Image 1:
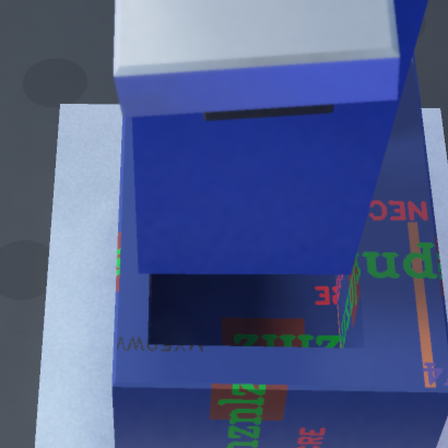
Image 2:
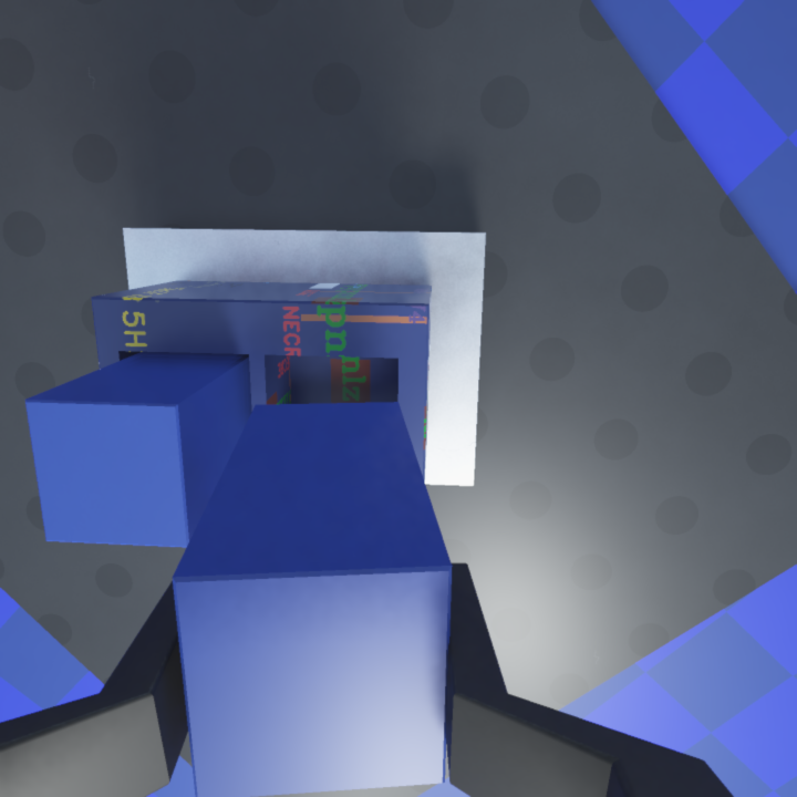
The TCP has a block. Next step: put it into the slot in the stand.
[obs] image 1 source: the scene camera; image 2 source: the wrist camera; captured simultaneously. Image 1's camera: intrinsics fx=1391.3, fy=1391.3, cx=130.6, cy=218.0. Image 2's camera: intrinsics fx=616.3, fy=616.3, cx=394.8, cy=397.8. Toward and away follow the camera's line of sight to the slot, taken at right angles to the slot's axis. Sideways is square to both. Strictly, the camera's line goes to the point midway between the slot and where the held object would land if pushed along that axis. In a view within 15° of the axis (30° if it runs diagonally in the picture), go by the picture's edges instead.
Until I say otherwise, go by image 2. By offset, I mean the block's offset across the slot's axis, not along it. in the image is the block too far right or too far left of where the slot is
too far right
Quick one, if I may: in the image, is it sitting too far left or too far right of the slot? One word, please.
right
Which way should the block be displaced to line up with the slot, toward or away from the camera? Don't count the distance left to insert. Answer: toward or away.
toward
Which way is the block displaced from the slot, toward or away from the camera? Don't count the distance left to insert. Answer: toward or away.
away
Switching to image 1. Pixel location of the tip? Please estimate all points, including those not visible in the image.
(241, 182)
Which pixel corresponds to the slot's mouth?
(253, 256)
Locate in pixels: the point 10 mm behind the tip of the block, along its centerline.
(245, 150)
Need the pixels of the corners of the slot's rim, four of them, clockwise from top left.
(151, 173), (350, 175), (364, 348), (147, 344)
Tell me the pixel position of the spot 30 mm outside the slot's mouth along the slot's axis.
(264, 149)
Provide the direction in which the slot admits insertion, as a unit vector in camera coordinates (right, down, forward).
[0.01, 0.58, 0.81]
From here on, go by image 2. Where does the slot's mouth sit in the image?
(332, 421)
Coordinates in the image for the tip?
(329, 469)
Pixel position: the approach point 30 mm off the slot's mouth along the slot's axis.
(310, 460)
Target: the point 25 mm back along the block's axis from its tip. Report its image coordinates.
(327, 517)
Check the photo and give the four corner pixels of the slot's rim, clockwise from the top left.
(264, 354), (398, 358), (396, 484), (269, 480)
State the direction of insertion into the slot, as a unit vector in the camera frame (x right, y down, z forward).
[0.07, -0.26, 0.96]
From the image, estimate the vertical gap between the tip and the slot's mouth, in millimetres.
26
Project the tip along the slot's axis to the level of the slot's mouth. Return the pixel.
(345, 433)
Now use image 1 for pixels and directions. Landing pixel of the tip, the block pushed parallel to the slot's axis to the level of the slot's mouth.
(234, 274)
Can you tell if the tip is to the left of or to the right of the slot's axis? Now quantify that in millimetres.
3 mm left
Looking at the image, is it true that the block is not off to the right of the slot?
Yes
